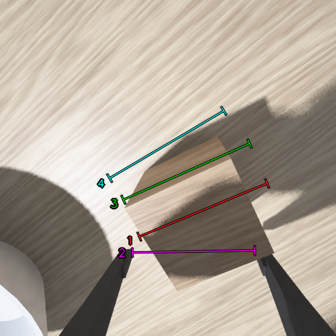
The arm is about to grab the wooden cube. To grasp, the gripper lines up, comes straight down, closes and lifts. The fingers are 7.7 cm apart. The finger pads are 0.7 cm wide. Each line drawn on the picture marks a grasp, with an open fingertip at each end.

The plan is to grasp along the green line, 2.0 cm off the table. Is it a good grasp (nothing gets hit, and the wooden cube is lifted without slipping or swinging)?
Yes
